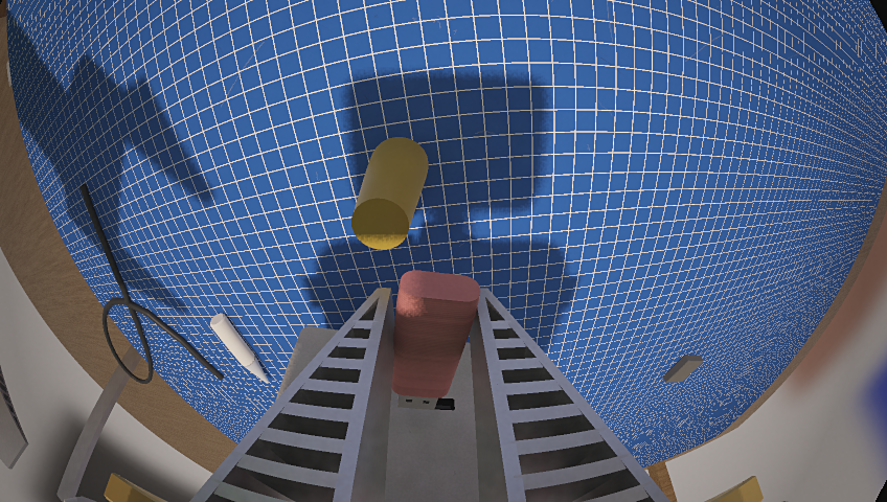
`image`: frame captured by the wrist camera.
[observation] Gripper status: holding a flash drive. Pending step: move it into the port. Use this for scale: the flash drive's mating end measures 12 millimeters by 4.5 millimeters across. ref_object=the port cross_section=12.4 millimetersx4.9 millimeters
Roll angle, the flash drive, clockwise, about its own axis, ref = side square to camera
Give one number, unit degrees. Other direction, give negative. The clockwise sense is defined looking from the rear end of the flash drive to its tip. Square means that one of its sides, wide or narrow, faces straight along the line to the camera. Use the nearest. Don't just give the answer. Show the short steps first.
Across its tip, its midline runs from (397, 401) to (434, 404)
Square to the camera, that would run from (398, 399) to (434, 406)
So it's rolled about 8° anticlockwise
Final answer: -8
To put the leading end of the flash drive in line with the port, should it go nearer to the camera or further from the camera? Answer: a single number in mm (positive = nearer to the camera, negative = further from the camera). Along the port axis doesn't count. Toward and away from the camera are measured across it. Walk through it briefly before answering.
Tip at (416, 403), port at (437, 403)
Gap along the axis ≈ 7.7 mm
Pushed straight in, it lands at (414, 412)
Its miss has a component of 13.9 px nearer to the camera
Scale that way ≈ 2.44 px/mm
Offset = 13.9 / 2.44 = 5.7 mm
Final answer: -5.7
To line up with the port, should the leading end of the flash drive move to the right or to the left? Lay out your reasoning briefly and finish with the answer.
Tip at (416, 403), port at (437, 403)
Gap along the axis ≈ 7.7 mm
Pushed straight in, it lands at (414, 412)
Its miss has a component of 20.3 px to the left
Scale that way ≈ 2.86 px/mm
Offset = 20.3 / 2.86 = 7.1 mm
Final answer: Right
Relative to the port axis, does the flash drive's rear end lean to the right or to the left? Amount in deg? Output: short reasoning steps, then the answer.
Tip at (416, 403)
50 mm back along its center line: (438, 295)
If it were straight, that would be at (434, 290)
The difference has a component of 5.3 px to the right
At about 4.77 px/mm, that's 5.3 / 4.77 = 1.1 mm
Its rear end leans asin(1.1 / 50) = 1° that way, so its tip points to the left
Final answer: Right, 1°
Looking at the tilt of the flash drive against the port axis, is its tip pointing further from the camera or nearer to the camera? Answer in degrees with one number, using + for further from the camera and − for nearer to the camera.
+1
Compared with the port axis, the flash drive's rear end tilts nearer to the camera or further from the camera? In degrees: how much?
Nearer, 1°
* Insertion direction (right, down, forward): [-0.12, 0.81, 0.57]
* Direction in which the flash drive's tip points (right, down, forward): [-0.14, 0.80, 0.59]
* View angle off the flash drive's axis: 27°
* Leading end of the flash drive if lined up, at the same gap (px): (440, 393)
